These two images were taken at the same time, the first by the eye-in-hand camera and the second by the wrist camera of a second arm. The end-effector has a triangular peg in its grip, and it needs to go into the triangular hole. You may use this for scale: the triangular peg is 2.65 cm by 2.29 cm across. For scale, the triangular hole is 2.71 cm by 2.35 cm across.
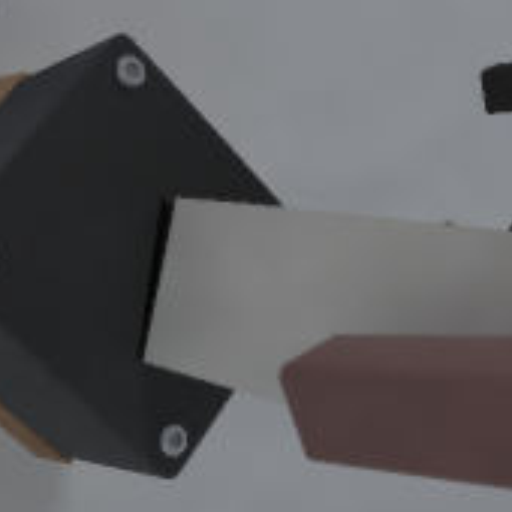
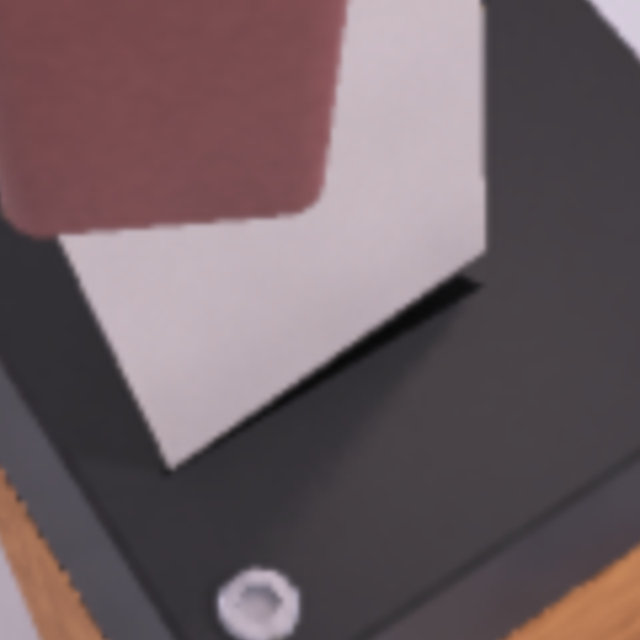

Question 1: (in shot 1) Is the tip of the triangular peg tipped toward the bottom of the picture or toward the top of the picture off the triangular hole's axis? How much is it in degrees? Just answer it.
Up, 9°
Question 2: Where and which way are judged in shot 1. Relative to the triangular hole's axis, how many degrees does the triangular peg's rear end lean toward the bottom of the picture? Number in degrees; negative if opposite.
9
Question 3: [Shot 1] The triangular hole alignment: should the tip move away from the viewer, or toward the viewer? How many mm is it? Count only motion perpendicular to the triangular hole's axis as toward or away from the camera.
0 mm
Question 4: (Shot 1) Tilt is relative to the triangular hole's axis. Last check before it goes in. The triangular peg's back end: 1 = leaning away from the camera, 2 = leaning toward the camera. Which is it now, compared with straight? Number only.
1
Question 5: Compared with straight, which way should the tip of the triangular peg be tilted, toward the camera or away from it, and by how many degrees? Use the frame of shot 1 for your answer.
Away from the camera, 2°
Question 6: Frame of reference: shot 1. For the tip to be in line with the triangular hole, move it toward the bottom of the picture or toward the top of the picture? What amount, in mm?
0 mm
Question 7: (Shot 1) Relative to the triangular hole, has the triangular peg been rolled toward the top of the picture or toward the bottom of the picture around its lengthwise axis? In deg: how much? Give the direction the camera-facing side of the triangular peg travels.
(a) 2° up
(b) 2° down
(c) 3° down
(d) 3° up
b
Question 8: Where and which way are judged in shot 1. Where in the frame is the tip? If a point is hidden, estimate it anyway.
x=193, y=286
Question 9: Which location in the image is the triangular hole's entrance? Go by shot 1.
x=189, y=287
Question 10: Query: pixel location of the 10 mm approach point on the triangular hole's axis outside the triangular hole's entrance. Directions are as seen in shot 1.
x=224, y=284
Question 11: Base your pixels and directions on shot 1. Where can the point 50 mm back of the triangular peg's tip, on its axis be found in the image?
x=420, y=332
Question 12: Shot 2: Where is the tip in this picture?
x=271, y=285
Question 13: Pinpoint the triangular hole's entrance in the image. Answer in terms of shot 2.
x=269, y=293
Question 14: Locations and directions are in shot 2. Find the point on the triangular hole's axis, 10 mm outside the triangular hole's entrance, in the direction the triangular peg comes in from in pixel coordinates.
x=275, y=226
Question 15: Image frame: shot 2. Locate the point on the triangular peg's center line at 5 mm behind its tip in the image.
x=262, y=253
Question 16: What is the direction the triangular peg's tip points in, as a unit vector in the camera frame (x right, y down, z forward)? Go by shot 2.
[0.06, 0.48, 0.87]
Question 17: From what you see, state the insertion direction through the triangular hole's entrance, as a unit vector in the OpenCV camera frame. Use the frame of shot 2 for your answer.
[-0.09, 0.49, 0.87]
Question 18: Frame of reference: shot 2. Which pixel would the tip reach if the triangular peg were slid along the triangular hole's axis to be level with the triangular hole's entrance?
x=270, y=293
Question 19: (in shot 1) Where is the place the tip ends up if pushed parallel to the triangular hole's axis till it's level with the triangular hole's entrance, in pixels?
x=189, y=286
